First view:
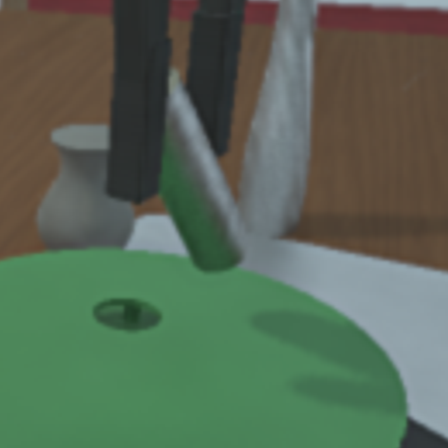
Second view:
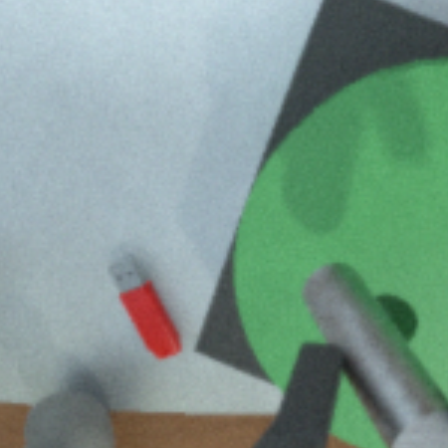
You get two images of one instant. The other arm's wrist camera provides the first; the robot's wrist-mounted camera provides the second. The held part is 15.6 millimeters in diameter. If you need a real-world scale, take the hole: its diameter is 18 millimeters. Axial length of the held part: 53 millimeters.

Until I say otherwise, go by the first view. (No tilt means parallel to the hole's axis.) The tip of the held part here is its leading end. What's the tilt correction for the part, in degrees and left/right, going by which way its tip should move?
23° left
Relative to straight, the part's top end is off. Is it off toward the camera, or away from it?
toward
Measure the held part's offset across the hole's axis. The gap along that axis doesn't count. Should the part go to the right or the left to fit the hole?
It should go to the left.
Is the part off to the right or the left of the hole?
It's off to the right.
